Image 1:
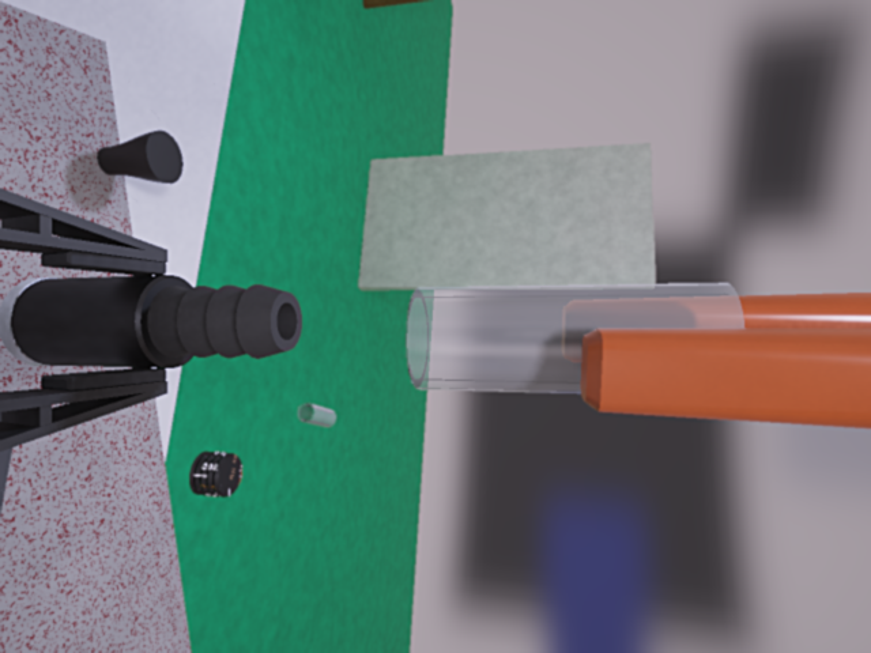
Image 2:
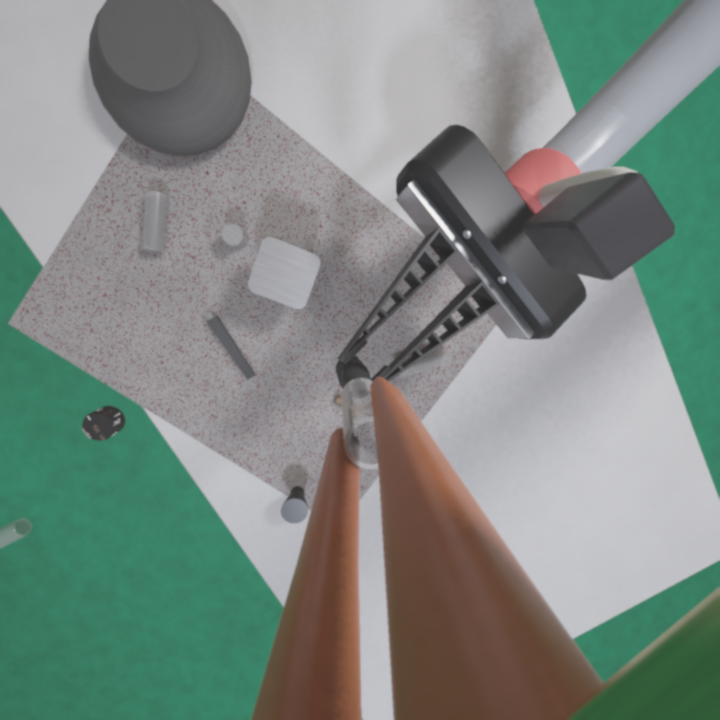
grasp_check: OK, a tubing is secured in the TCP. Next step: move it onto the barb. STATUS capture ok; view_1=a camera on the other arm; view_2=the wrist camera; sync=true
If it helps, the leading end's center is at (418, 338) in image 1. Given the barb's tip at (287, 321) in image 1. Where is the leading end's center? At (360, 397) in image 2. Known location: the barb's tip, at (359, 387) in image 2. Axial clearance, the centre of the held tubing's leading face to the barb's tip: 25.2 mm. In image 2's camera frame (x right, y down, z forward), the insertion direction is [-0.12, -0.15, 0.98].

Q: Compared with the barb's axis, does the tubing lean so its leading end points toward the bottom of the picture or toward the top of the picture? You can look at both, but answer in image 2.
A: Up

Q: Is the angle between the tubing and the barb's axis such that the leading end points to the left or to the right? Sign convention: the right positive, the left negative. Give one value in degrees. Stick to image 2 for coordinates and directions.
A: 3

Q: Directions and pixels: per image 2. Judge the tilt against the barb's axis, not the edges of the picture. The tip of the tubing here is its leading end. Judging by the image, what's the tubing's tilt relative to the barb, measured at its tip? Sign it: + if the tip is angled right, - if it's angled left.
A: 3°

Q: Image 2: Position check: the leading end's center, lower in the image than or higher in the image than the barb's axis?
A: Higher

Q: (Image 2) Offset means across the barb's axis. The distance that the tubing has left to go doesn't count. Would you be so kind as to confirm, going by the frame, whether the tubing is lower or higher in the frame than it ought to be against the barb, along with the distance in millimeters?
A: Higher, 2 mm
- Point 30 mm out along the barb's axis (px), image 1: (443, 320)
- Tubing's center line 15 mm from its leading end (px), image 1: (504, 338)
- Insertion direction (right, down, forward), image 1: [-0.96, 0.00, 0.27]
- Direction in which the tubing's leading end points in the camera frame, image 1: [-0.98, 0.00, 0.20]
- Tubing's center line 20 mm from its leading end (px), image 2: (364, 412)
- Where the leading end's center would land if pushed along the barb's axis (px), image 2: (354, 384)
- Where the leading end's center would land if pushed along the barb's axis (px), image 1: (289, 337)

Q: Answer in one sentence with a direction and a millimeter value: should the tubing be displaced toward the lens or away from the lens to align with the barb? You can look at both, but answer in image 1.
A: It should be displaced 1 mm toward the lens.
